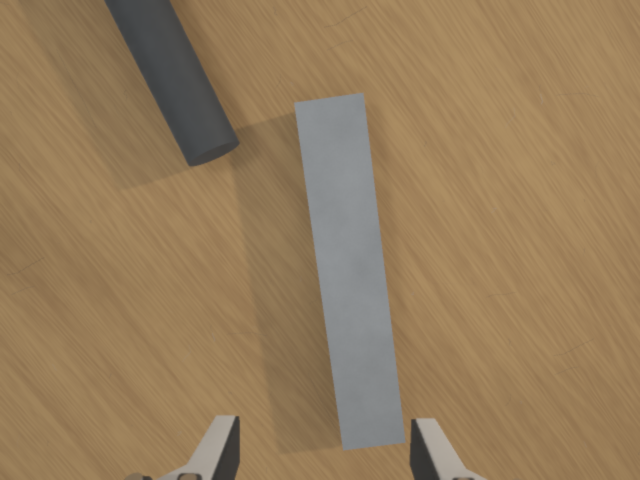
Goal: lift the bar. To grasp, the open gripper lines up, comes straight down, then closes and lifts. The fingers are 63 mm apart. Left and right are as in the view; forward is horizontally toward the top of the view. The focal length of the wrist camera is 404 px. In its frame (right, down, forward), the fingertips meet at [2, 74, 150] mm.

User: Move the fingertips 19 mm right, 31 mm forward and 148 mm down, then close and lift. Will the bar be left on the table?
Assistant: No
